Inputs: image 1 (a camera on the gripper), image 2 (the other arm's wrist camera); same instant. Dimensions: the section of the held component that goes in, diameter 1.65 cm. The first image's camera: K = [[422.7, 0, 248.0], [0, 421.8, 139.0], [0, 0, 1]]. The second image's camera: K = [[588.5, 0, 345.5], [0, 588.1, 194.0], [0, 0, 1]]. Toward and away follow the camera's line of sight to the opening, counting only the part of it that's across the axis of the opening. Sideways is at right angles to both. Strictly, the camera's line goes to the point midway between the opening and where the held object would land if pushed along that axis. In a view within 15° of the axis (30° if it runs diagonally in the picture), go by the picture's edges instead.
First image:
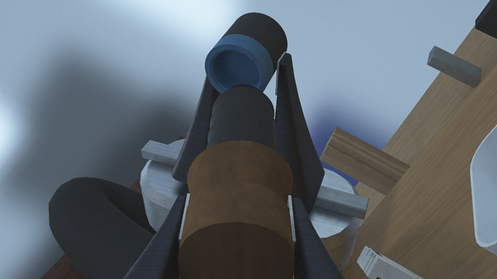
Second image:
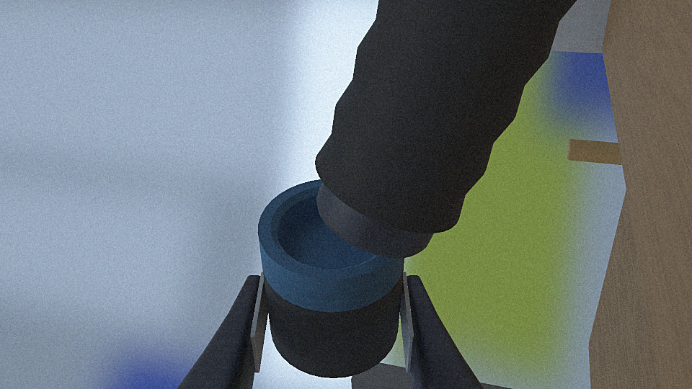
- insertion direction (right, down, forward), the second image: [0.00, 0.77, 0.63]

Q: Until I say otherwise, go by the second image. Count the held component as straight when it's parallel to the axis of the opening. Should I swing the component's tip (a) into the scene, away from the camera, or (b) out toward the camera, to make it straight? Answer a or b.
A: a

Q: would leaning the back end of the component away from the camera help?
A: no
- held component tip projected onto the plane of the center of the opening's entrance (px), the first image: (250, 93)
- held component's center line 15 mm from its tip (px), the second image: (415, 125)

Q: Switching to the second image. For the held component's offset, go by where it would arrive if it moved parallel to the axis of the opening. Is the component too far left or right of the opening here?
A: right

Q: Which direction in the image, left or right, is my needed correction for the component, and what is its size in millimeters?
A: Left, 6 mm
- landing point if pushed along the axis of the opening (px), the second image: (370, 255)
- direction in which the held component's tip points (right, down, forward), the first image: [0.01, -0.57, 0.82]
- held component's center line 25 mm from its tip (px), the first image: (241, 148)
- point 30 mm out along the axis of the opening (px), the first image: (196, 128)
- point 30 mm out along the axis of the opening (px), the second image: (329, 40)

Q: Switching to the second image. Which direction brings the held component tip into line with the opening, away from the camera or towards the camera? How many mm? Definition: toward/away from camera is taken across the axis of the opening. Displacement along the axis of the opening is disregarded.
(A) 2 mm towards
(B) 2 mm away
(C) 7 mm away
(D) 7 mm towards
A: C

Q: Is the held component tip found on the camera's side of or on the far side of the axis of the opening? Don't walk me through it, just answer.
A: camera's side
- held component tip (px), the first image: (243, 105)
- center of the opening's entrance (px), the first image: (235, 74)
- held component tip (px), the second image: (371, 220)
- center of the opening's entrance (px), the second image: (332, 224)

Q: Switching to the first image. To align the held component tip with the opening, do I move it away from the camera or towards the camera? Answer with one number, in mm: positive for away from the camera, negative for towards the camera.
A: -3

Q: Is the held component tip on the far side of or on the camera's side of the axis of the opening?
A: far side

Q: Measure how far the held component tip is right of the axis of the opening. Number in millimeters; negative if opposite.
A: 8

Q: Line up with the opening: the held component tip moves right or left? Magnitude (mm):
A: left, 8 mm
